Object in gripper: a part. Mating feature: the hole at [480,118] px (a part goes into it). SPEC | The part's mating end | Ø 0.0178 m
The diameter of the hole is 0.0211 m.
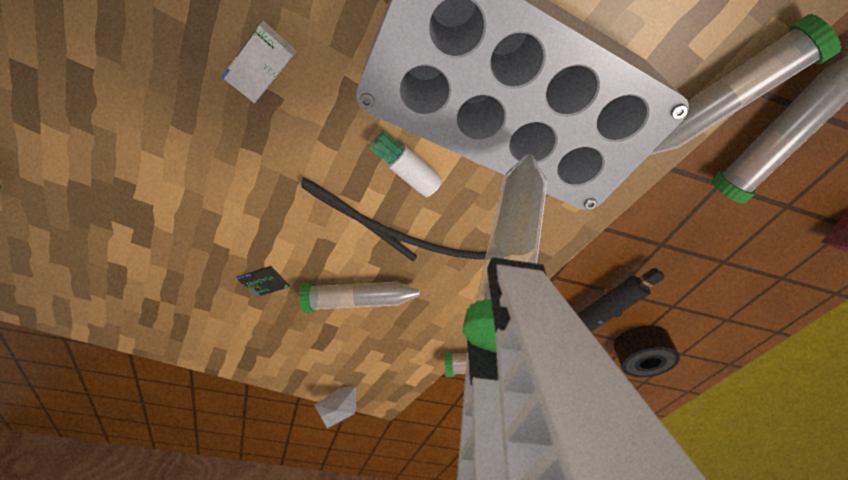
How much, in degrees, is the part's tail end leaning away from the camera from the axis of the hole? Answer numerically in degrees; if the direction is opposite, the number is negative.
3

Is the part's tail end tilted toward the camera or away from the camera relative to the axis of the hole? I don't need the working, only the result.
Away

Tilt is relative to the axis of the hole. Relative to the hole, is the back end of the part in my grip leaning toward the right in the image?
No

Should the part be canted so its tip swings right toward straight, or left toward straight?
Left

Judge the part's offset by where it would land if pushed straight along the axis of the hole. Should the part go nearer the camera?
Yes

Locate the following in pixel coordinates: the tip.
(529, 158)

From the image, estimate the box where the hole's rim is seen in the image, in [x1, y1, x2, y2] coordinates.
[457, 95, 504, 140]

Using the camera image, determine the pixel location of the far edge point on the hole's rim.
(486, 139)

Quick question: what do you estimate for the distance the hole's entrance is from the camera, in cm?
19.7 cm

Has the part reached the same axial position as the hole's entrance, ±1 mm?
No

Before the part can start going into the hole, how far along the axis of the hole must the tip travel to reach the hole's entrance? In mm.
13.9 mm

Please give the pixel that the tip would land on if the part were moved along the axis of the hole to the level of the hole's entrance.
(523, 142)

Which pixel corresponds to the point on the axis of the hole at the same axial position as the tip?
(483, 134)

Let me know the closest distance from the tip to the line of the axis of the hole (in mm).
23.7 mm
